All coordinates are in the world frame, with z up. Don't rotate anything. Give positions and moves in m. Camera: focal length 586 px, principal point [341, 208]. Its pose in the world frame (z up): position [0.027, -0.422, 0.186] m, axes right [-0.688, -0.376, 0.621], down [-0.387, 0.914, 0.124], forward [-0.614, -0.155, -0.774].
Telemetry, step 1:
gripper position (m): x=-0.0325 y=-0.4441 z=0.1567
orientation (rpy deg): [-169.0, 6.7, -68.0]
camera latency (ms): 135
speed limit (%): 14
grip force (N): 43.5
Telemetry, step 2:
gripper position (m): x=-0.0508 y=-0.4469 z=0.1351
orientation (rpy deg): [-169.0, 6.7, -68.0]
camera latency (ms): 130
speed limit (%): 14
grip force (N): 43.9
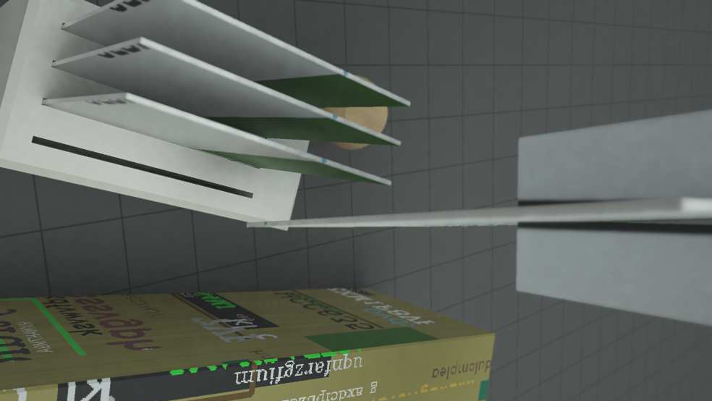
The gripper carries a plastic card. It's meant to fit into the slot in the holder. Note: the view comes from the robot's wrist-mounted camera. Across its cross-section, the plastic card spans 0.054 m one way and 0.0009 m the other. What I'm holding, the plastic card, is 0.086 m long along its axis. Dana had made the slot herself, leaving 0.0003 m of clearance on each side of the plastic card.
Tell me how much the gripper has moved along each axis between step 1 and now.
x=-0.0183 y=-0.0028 z=-0.0216

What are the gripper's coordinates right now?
x=-0.0508 y=-0.4469 z=0.1351

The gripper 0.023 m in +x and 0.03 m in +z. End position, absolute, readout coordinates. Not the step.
x=-0.0278 y=-0.4469 z=0.1651

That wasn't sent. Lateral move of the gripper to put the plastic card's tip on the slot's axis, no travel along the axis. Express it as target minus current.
x=0.0330 y=0.0053 z=0.0000
